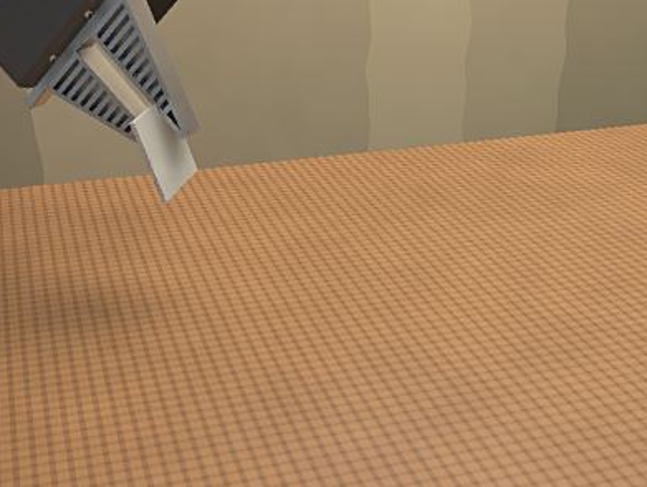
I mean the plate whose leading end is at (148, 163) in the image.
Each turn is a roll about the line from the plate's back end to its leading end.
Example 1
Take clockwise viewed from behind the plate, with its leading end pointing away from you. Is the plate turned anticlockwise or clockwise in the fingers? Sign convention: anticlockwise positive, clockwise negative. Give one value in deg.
29
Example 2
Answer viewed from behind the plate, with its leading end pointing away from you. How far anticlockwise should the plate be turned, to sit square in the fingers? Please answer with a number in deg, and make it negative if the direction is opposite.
-29
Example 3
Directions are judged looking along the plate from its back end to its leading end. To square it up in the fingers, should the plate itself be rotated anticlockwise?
No
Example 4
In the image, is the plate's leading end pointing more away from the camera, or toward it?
Toward
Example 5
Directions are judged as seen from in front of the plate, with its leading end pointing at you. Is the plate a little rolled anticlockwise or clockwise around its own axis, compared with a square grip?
Clockwise
